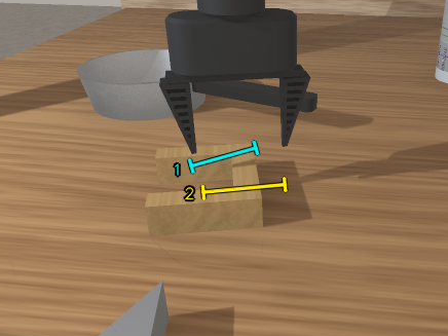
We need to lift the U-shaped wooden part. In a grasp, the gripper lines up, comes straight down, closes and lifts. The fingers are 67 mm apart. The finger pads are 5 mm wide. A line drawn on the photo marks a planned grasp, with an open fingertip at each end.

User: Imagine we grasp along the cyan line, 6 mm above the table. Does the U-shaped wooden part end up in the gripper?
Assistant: No.
